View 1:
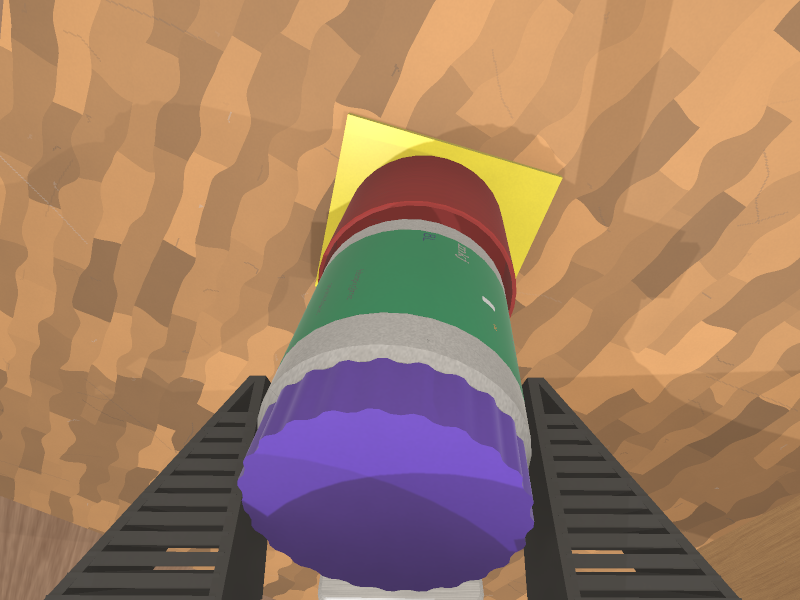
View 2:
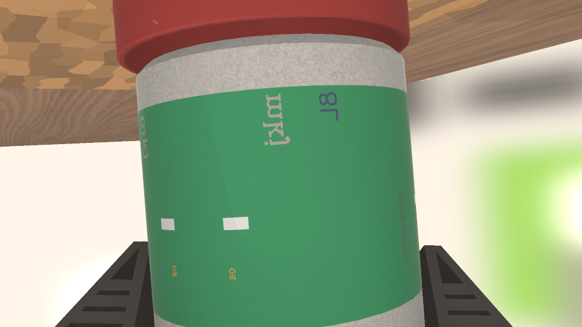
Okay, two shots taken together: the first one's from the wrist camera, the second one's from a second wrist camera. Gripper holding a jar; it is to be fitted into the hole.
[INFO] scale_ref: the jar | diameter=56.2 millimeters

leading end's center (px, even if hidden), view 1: [411, 301]
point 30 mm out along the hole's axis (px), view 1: [407, 357]
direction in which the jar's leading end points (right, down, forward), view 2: [-0.08, -1.00, 0.00]
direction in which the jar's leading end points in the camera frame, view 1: [0.09, -0.54, 0.84]
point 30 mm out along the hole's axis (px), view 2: [276, 196]
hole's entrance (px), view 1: [415, 295]

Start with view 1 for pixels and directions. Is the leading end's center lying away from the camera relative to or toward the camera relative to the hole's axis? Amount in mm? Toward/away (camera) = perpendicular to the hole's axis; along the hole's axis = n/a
away, 1 mm
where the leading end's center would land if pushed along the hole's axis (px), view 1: [412, 298]
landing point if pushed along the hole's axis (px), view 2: [270, 58]
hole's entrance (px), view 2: [265, 59]
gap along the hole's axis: 2 mm
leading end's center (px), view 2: [270, 66]
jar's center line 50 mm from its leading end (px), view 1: [395, 424]

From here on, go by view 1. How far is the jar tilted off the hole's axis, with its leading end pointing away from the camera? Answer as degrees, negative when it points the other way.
0

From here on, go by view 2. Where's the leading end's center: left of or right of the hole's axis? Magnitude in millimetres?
right, 1 mm

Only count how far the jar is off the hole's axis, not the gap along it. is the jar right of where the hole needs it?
yes
